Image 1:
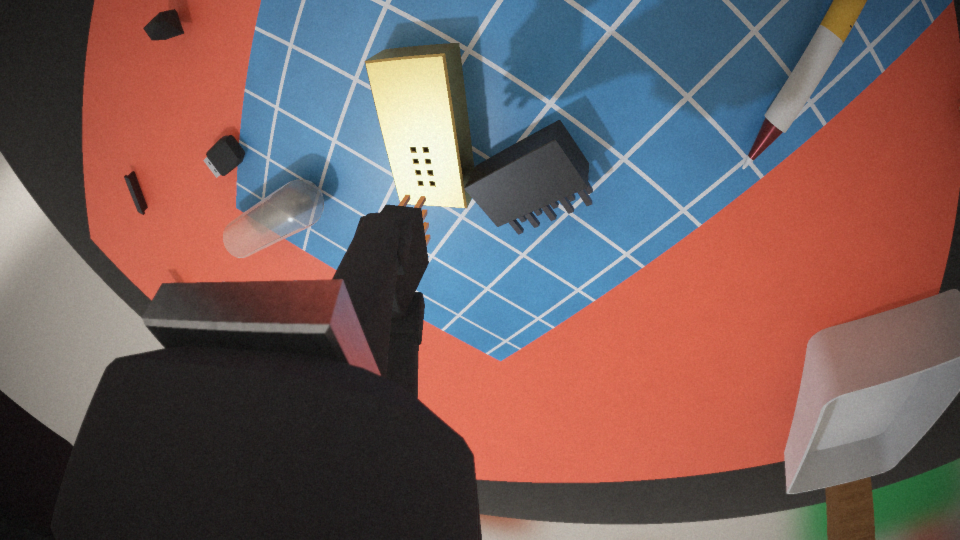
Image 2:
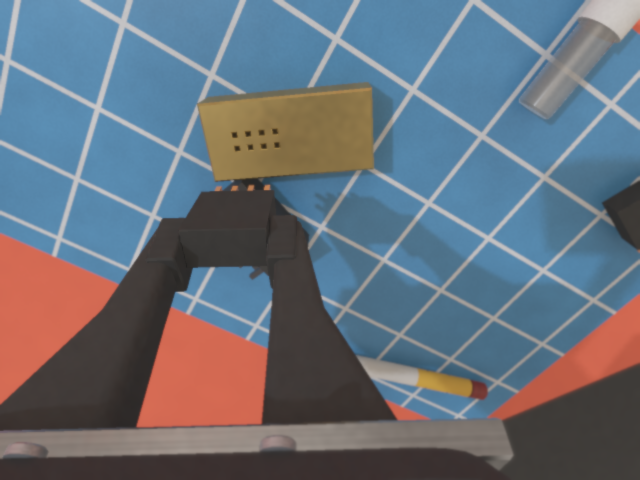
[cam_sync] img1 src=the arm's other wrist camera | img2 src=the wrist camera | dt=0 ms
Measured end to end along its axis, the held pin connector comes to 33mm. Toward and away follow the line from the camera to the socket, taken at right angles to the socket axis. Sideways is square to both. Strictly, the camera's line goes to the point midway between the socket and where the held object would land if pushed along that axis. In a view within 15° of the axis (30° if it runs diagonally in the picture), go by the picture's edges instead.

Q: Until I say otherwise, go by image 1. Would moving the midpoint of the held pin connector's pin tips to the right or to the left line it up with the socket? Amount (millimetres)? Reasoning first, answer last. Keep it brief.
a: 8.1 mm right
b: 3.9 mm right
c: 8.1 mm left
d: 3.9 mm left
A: Tip at [418, 216], socket at [423, 167]
Gap along the axis ≈ 29.4 mm
Pushed straight in, it lands at [447, 169]
Its miss has a component of 21.3 px to the right
Scale that way ≈ 2.63 px/mm
Offset = 21.3 / 2.63 = 8.1 mm
Final answer: c
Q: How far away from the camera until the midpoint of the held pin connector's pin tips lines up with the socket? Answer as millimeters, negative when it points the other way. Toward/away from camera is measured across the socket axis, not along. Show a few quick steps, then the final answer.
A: Image 1: tip at [418, 216], socket at [423, 167]
Image 2: tip at [244, 195], socket at [255, 140]
Let g be the gap along the axis, d the offset away from image 1's camera, and s the offset to the right in image 1
s ≈ 8.1 mm
In image 1 it looks 13.9 mm out along the axis: 0.63 g + 0.78 d - 0.03 s = 13.9
In image 2 it looks 5.9 mm across the axis (right is positive): -1.0 d + 0.05 s = 5.9
Solving: g = 29.3 mm, d = -5.5 mm
Final answer: 5.5
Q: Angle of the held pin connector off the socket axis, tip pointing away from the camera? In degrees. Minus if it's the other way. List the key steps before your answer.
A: If it were straight, the held pin connector would be seen about 45° from end-on
It's seen about 43° from end-on
Its tail end leans 45 - 43 = 2° nearer to the camera, so its tip points further from the camera
Final answer: 2
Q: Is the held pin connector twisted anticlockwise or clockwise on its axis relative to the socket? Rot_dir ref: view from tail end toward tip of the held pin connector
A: Clockwise
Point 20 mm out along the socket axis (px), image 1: [402, 197]
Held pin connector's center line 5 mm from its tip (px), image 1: [413, 226]
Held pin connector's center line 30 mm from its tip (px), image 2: [227, 243]
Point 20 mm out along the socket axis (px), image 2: [245, 156]
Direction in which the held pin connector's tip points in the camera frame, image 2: [-0.02, -0.50, 0.86]
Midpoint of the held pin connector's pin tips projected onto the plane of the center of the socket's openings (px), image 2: [258, 165]
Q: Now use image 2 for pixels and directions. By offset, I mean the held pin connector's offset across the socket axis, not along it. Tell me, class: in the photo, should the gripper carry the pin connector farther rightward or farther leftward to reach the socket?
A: It should carry it farther leftward.
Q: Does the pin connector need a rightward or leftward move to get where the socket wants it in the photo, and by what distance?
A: Leftward, 5.4 mm
